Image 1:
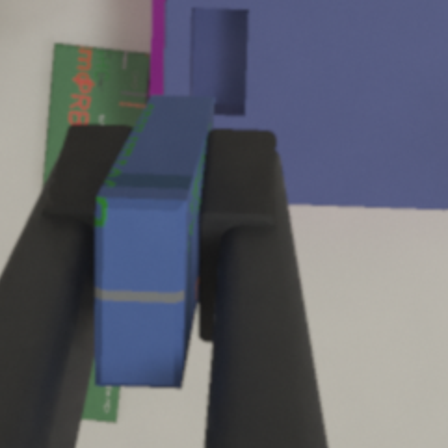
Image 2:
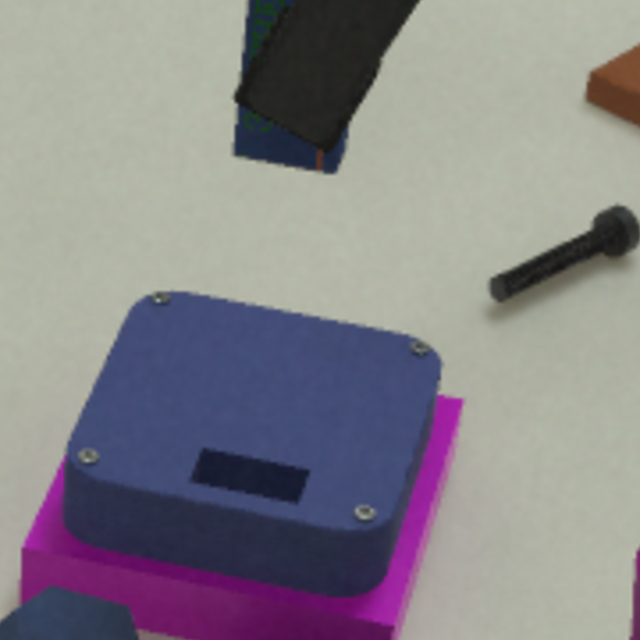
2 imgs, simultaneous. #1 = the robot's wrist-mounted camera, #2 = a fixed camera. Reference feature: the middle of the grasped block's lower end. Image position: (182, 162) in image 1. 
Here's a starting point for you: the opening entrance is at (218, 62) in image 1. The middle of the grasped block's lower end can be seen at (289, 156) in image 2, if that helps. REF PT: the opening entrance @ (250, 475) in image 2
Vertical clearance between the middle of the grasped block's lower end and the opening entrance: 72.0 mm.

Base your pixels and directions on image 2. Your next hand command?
Move the grasped block 1 mm to the far side. Then guide it straight in.
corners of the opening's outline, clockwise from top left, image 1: (191, 7), (248, 9), (245, 116), (188, 114)
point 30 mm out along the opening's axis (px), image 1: (209, 93)
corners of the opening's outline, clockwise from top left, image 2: (202, 447), (310, 469), (298, 504), (188, 481)
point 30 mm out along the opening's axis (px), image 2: (264, 347)
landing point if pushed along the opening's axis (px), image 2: (252, 480)
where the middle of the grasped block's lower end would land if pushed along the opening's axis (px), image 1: (211, 65)
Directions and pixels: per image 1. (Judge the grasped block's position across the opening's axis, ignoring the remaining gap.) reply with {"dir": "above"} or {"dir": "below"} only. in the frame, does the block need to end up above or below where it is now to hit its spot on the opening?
{"dir": "above"}
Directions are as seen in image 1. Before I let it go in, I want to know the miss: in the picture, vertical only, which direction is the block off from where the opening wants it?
Down
